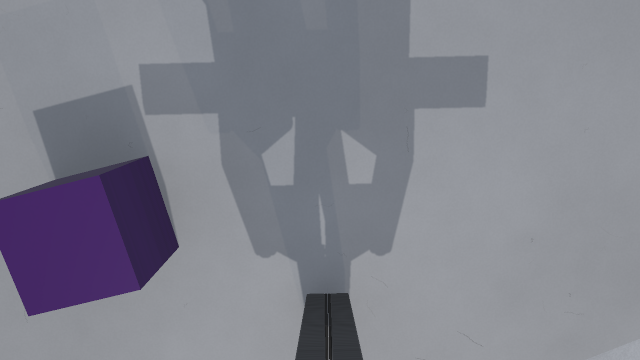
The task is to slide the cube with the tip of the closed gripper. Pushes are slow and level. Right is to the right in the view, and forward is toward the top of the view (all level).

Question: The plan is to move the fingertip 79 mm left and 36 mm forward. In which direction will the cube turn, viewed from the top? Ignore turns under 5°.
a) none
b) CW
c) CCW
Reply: b

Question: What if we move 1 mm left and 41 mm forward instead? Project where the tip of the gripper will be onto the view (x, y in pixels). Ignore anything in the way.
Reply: (325, 215)
